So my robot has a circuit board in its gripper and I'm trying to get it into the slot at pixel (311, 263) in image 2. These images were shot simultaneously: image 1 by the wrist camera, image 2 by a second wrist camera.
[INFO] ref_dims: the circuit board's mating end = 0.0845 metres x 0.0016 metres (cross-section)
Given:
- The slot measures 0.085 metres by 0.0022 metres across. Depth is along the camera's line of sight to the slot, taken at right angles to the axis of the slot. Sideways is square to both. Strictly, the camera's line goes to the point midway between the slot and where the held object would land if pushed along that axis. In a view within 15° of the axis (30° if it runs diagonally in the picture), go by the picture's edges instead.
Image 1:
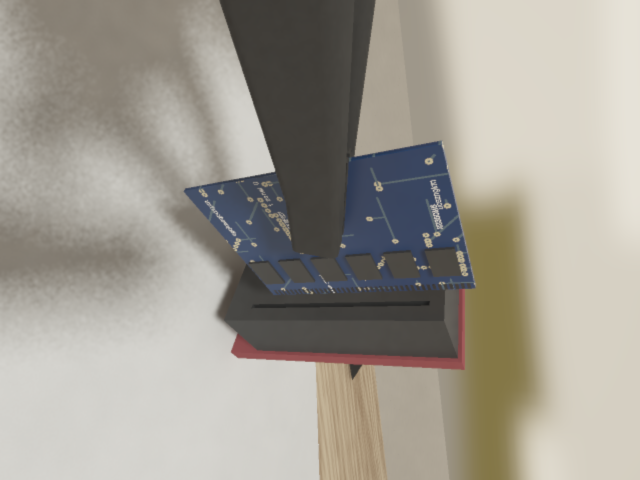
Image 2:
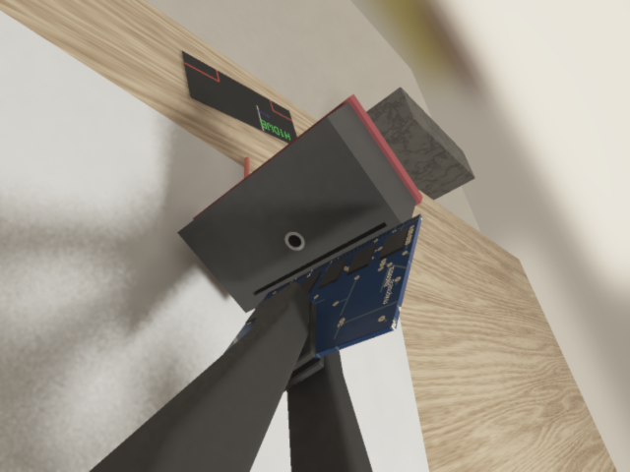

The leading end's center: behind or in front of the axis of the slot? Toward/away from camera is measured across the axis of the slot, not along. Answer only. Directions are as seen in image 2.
in front

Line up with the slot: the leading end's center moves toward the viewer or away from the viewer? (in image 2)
away

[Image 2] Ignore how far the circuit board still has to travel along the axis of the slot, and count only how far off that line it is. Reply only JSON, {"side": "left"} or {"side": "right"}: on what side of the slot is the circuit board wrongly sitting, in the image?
{"side": "right"}

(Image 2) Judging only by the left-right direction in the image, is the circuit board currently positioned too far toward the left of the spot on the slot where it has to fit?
No

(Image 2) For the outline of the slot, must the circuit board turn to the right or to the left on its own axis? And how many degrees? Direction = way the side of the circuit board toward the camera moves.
0°

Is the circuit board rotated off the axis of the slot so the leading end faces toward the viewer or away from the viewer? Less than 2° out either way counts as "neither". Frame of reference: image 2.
neither
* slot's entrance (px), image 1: (331, 304)
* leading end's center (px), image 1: (363, 290)
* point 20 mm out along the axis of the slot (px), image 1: (313, 279)
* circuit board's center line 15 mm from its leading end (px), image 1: (351, 269)
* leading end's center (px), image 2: (335, 259)
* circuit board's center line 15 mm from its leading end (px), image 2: (325, 278)
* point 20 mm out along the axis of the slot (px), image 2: (296, 286)
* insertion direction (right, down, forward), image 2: [0.32, -0.46, 0.83]
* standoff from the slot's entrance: 10.7 mm
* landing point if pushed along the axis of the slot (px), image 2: (342, 247)
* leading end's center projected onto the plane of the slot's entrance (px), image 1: (371, 304)

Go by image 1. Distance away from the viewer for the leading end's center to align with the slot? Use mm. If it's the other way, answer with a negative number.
11.6

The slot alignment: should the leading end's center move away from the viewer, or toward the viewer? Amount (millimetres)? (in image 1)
11.6 mm away
